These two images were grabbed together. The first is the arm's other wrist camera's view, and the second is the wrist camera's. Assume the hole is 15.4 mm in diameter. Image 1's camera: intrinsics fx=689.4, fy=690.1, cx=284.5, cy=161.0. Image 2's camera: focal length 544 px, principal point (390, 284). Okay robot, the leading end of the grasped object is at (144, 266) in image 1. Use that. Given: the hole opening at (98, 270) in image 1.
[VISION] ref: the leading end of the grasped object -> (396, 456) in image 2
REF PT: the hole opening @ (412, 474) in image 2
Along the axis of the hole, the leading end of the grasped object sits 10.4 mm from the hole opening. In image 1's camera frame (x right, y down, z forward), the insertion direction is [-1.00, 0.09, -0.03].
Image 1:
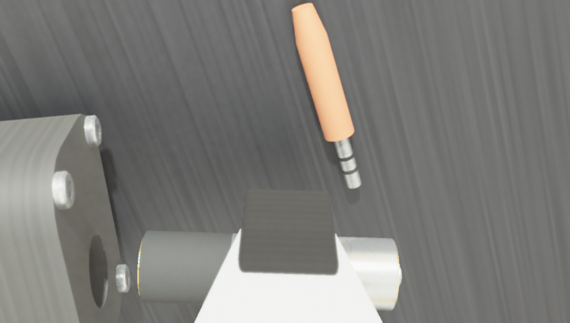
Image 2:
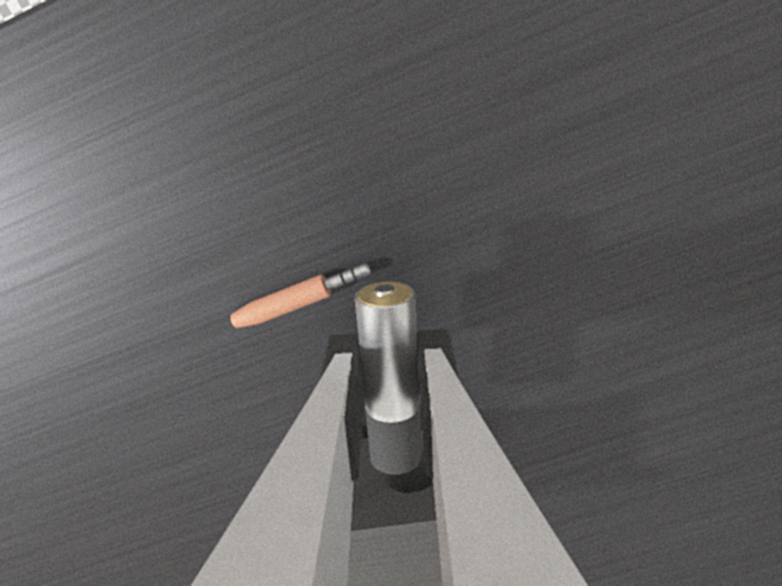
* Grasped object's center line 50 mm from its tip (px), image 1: (393, 274)
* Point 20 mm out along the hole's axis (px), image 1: (195, 261)
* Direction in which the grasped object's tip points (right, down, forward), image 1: [-1.00, -0.03, -0.02]
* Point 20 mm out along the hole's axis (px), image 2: (400, 416)

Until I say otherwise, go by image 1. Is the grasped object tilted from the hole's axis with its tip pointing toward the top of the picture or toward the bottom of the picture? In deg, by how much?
Up, 7°

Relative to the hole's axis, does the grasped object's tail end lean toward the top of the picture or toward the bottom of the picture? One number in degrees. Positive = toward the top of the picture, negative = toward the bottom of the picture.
-7
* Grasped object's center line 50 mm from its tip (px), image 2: (384, 293)
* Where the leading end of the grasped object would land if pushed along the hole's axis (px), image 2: (402, 486)
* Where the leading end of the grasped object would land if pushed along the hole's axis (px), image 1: (92, 271)

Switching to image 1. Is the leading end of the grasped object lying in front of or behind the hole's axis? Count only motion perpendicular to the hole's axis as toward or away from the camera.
In front

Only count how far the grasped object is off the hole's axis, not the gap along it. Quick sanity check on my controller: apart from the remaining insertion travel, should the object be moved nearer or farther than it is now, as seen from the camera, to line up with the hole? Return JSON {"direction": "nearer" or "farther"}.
{"direction": "farther"}
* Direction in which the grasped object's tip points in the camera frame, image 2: [0.06, 0.91, 0.41]

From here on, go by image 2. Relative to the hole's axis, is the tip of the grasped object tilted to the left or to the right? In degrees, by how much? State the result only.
Left, 6°

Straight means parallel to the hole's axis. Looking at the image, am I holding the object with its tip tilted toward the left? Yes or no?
Yes
